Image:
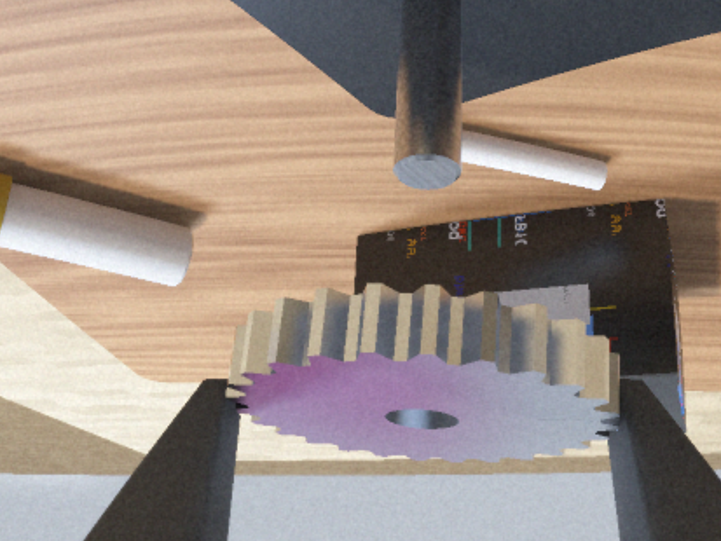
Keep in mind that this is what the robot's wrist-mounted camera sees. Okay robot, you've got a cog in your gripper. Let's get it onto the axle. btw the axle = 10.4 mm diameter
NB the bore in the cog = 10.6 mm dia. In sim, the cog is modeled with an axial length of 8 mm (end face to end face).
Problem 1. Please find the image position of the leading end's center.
(426, 363)
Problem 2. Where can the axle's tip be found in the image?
(427, 175)
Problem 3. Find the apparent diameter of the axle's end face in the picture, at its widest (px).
59 px
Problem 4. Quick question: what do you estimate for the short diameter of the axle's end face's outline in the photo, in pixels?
29 px
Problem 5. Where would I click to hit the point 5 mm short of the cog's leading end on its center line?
(423, 396)
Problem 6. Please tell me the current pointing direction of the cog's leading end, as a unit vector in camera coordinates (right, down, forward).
[0.08, -0.96, 0.26]
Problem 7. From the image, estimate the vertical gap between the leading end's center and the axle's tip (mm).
28.3 mm
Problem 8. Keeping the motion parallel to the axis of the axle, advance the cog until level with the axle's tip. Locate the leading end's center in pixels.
(430, 192)
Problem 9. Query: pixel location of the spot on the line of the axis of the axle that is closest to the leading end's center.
(422, 352)
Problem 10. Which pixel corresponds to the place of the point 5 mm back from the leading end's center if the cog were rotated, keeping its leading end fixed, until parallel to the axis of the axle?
(425, 396)
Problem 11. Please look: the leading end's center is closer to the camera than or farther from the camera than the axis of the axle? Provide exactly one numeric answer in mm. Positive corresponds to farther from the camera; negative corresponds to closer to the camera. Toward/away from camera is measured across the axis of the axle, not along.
5.4
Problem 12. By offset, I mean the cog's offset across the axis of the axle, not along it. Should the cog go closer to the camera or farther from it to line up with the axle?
Closer
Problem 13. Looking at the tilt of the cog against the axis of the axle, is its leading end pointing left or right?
Right
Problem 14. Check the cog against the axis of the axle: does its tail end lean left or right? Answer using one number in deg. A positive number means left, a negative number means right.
3
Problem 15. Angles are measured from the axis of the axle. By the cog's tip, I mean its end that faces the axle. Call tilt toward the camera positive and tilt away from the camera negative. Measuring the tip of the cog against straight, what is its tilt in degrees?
-2°
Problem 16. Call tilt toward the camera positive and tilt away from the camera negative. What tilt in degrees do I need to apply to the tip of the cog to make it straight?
+2°
